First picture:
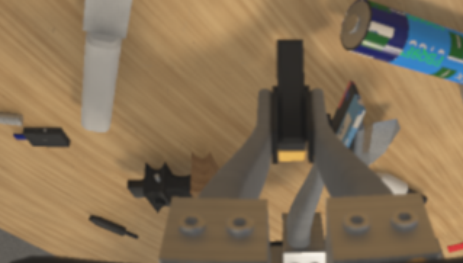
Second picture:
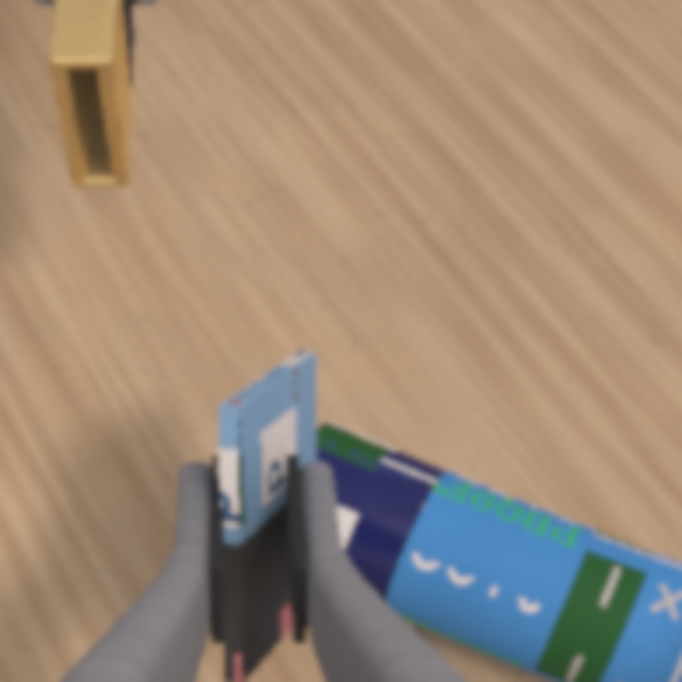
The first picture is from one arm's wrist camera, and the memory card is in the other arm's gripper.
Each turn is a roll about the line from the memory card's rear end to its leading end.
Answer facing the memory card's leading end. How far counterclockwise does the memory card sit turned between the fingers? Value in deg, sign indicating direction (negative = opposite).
-22

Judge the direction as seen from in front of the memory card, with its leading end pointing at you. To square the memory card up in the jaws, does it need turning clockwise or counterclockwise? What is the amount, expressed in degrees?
Counterclockwise, 22 degrees

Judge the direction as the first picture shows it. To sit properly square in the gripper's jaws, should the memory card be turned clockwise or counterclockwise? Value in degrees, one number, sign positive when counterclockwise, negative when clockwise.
+22
